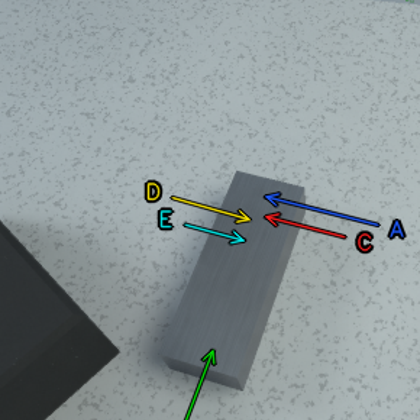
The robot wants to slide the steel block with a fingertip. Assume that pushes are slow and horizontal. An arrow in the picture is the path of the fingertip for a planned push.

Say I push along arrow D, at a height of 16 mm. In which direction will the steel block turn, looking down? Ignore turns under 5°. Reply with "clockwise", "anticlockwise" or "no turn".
clockwise
